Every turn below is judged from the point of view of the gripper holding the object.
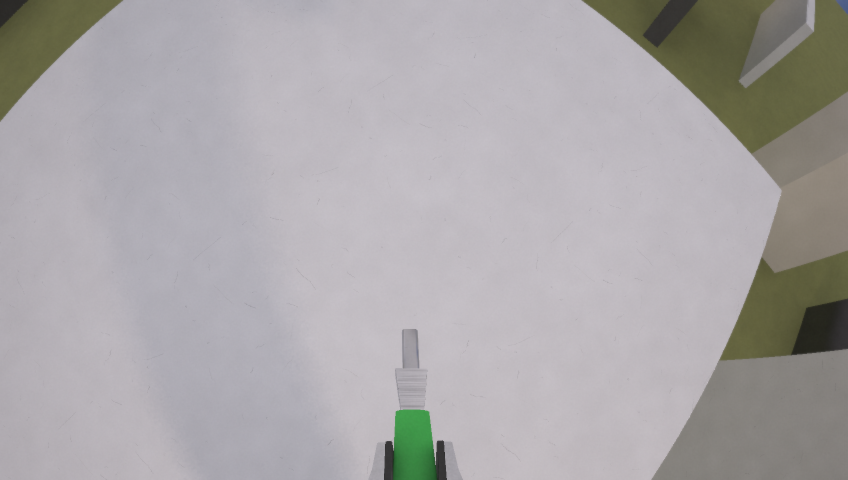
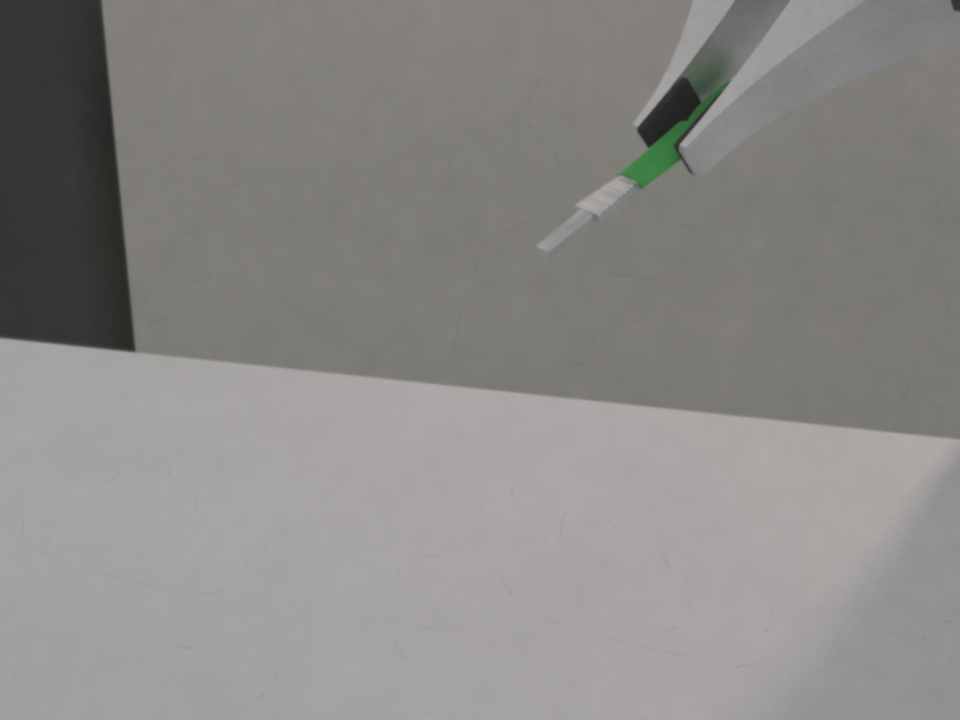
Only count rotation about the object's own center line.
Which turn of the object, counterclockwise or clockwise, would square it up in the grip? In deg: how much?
6 degrees counterclockwise
